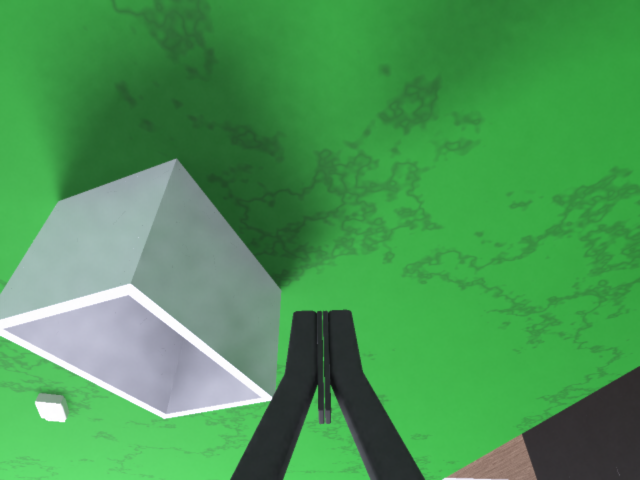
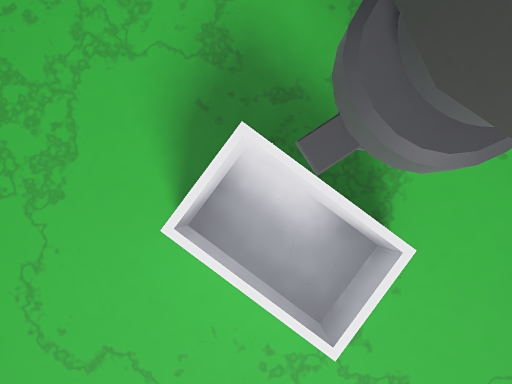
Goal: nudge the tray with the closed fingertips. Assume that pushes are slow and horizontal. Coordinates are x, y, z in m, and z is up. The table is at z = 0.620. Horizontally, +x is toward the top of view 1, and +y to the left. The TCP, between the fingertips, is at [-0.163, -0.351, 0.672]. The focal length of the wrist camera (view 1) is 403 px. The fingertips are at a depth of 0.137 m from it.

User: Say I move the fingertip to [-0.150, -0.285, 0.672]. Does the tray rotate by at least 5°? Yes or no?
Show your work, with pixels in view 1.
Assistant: The push goes from [322, 319] to [113, 301].
In view 1, it goes mostly left.
The center of mass is at [172, 294]. Projected to the push's height, it's at [155, 355].
The push's line passes above the center of mass.
Pushing left, above the center of mass, turns it counterclockwise.
Answer: Yes

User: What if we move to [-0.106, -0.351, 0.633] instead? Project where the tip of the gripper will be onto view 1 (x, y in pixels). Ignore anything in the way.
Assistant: [320, 105]

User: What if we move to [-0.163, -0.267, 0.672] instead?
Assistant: [74, 323]
